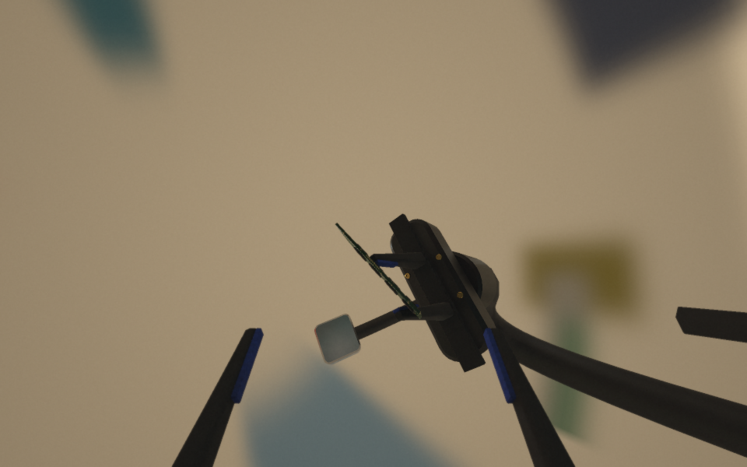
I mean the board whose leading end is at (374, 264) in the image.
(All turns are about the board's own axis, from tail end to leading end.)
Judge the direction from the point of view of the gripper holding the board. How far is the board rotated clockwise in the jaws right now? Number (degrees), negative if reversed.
18
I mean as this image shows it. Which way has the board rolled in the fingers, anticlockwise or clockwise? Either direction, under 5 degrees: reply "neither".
anticlockwise
